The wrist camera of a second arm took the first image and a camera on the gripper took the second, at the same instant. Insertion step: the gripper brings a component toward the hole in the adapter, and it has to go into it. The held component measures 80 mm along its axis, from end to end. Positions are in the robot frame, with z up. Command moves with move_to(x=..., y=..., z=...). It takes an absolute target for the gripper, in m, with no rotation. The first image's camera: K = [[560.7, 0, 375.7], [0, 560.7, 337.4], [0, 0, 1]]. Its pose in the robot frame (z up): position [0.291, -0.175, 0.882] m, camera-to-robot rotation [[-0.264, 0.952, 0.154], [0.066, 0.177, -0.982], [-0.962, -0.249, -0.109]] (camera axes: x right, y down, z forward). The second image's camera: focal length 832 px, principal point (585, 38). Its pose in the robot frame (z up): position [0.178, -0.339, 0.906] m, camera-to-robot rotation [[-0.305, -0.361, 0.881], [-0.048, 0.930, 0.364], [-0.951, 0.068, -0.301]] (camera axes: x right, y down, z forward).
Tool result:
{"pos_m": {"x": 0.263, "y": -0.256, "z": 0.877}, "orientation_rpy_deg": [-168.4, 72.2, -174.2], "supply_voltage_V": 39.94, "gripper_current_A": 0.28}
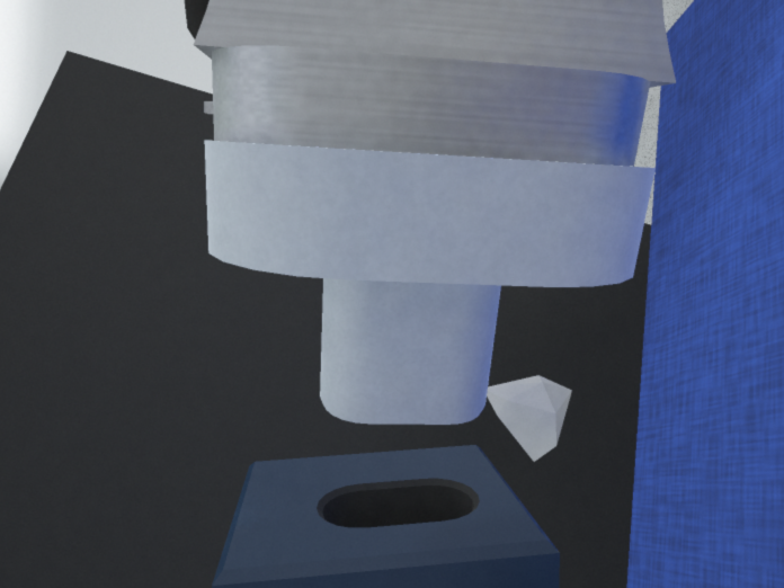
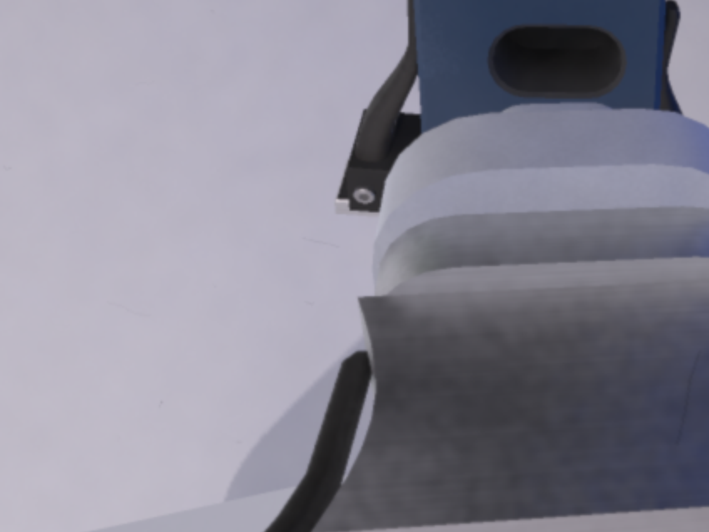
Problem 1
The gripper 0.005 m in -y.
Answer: move_to(x=0.263, y=-0.261, z=0.877)
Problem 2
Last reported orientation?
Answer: [-168.4, 72.2, -174.2]
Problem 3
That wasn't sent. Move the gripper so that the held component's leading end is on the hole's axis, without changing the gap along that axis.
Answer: move_to(x=0.263, y=-0.262, z=0.878)
